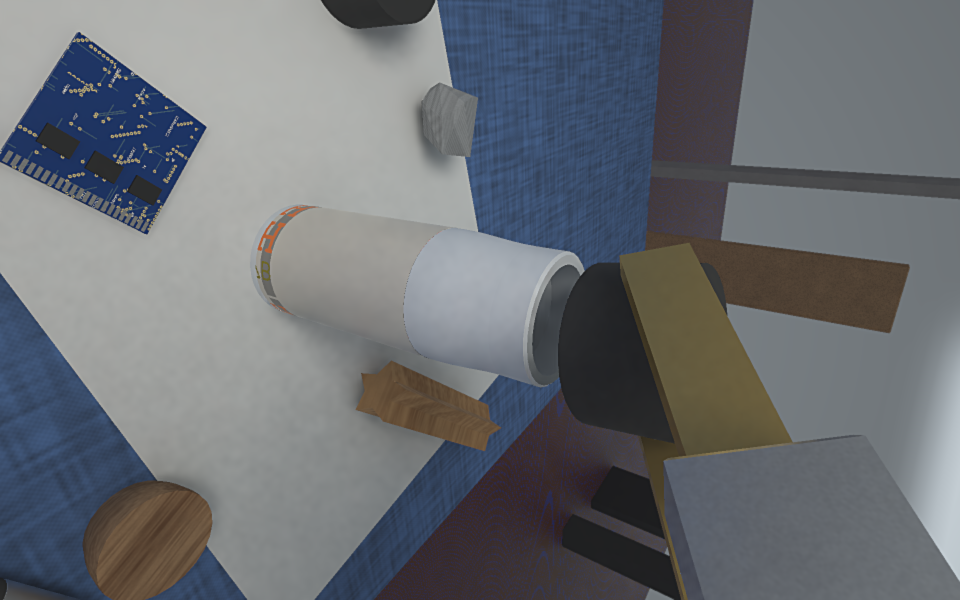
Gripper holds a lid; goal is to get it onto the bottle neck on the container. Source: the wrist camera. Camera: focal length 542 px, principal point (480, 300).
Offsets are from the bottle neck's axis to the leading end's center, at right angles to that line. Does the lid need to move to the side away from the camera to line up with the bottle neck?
Yes

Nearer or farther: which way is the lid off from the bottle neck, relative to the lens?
Nearer

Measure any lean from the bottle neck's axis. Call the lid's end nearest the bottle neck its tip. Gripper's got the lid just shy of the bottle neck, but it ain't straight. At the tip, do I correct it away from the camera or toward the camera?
Toward

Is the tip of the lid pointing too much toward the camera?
No

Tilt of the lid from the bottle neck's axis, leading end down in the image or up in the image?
Down

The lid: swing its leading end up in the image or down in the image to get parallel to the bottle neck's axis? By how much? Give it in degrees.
Up, 7°

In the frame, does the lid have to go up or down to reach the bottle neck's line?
It has to go up in the frame.

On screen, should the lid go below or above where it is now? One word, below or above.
above
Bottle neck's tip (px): (559, 320)
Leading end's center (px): (599, 343)
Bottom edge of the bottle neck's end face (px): (544, 385)
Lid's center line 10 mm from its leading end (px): (629, 346)
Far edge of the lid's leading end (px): (632, 349)
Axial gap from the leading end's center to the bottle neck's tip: 16.3 mm
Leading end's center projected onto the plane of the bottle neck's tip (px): (552, 331)
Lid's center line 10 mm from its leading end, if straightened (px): (630, 351)
